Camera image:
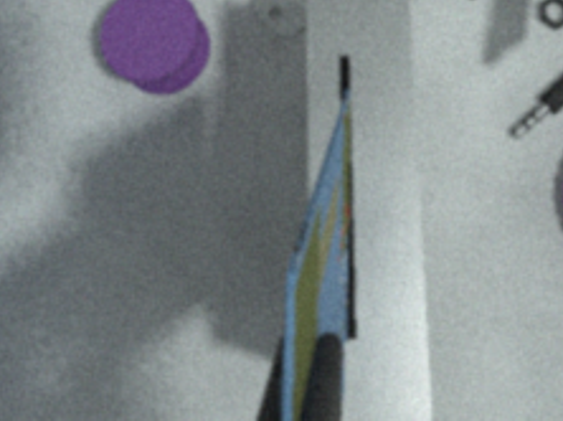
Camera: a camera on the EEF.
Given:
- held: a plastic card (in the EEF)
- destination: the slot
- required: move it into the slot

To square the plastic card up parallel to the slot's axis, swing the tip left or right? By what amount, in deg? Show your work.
Tip at [345, 238]
30 mm back along its center line: [331, 309]
If it were straight, that would be at [340, 232]
The difference has a component of 7.1 px left
At about 6.4 px/mm, that's 7.1 / 6.4 = 1.1 mm
Its top leans asin(1.1 / 30) = 2° that way, so its tip points right
Answer: 2 degrees left
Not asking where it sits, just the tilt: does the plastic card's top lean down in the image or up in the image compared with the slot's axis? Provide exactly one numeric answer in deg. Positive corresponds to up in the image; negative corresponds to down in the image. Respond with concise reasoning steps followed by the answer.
Tip at [345, 238]
30 mm back along its center line: [331, 309]
If it were straight, that would be at [340, 232]
The difference has a component of 76.7 px down in the image
At about 7.13 px/mm, that's 76.7 / 7.13 = 10.8 mm
Its top leans asin(10.8 / 30) = 21° that way, so its tip points up in the image
Answer: -21
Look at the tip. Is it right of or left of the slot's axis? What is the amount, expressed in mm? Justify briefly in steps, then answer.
Tip at [345, 238], slot at [347, 188]
Gap along the axis ≈ 21.6 mm
Pushed straight in, it lands at [347, 241]
Its miss has a component of 2.0 px right
Scale that way ≈ 4.81 px/mm
Offset = 2.0 / 4.81 = 0.4 mm
Answer: 0.4 mm right
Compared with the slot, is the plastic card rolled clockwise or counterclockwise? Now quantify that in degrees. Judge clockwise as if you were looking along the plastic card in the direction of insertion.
4 degrees clockwise
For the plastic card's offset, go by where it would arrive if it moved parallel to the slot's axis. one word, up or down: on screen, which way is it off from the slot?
down
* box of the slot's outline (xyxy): [339, 56, 356, 338]
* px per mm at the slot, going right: 4.8
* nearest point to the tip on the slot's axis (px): [344, 180]
